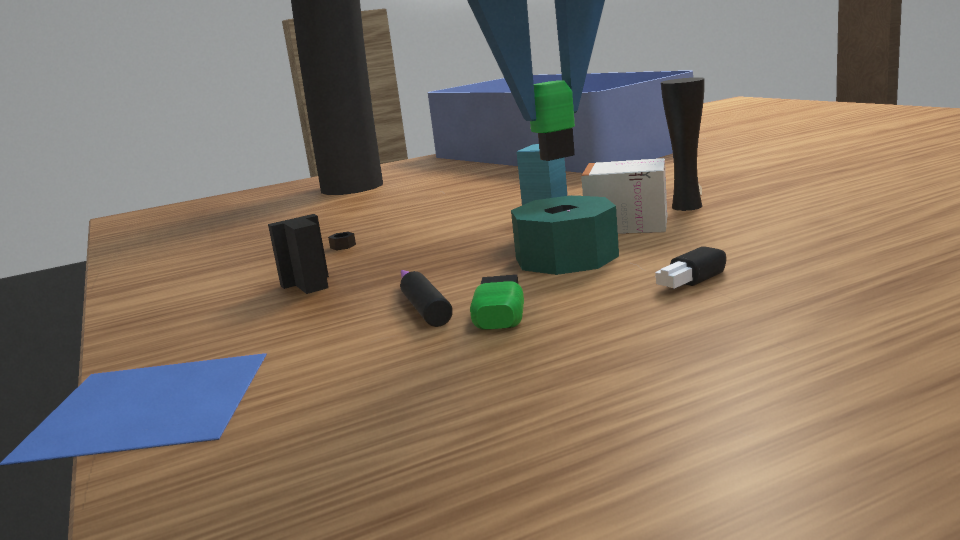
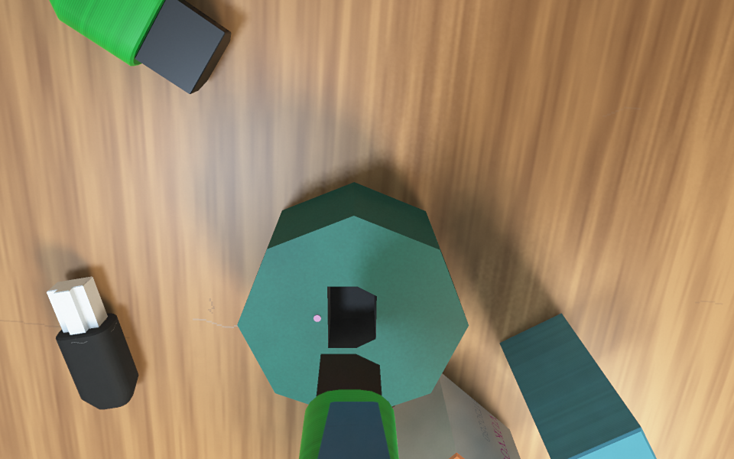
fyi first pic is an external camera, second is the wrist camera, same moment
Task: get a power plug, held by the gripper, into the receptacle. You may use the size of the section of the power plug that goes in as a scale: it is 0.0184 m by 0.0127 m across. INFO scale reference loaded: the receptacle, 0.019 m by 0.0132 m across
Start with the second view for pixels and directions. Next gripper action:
It's lined up and straight, so guide it straight in.
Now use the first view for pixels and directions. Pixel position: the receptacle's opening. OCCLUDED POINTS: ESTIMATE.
(559, 208)
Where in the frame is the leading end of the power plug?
(555, 157)
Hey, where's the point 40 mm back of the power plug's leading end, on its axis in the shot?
(549, 87)
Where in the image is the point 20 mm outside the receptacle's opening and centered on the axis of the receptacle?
(556, 175)
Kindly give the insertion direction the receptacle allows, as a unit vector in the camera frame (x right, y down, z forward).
[0.11, 0.95, 0.30]
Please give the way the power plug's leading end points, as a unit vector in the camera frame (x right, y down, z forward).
[0.11, 0.95, 0.30]
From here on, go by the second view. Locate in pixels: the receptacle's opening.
(352, 317)
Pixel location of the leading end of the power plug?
(350, 389)
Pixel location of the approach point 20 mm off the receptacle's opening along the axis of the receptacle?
(351, 360)
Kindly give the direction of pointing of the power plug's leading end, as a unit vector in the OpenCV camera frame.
[-0.01, -0.35, 0.94]
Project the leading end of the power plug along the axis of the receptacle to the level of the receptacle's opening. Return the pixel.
(351, 318)
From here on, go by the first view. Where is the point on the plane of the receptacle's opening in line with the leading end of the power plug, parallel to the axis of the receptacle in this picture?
(559, 208)
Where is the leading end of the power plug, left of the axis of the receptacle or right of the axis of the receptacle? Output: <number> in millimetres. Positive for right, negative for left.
0.2
